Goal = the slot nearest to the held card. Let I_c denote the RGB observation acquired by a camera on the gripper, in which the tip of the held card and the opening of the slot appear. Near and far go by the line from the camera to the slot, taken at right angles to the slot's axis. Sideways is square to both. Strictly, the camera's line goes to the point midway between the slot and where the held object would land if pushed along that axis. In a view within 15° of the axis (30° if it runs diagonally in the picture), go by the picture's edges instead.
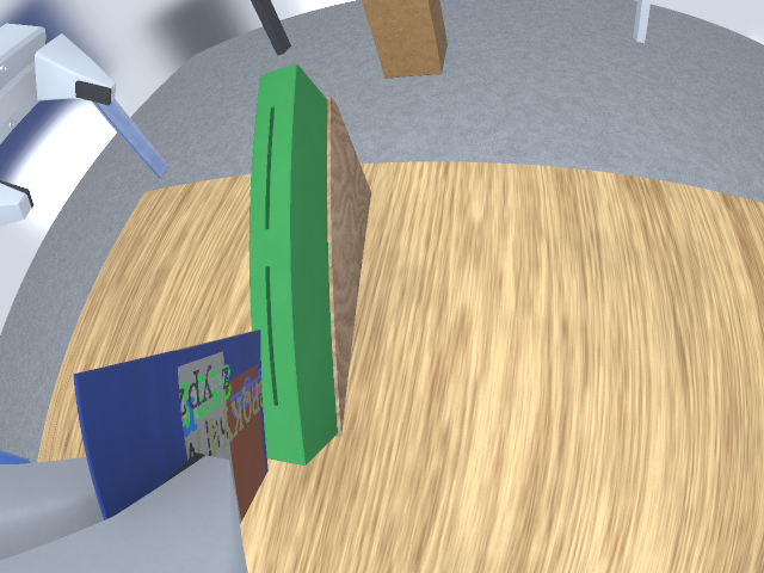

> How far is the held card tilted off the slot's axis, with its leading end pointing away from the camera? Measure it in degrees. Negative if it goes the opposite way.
18
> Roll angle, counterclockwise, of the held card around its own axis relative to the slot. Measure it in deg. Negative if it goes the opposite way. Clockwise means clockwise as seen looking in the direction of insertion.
-2
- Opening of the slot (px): (270, 337)
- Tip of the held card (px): (261, 404)
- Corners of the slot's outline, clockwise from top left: (265, 268), (269, 267), (277, 404), (273, 403)
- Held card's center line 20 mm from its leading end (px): (245, 421)
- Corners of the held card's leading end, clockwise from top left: (258, 333), (260, 333), (268, 467), (265, 466)
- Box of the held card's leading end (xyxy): [258, 333, 268, 467]
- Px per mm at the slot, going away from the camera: 2.1
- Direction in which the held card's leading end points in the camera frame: [-0.07, 0.05, 1.00]
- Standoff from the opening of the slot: 13.4 mm
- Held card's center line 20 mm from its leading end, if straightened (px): (227, 421)
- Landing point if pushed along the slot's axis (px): (280, 394)
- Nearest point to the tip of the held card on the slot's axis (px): (250, 342)
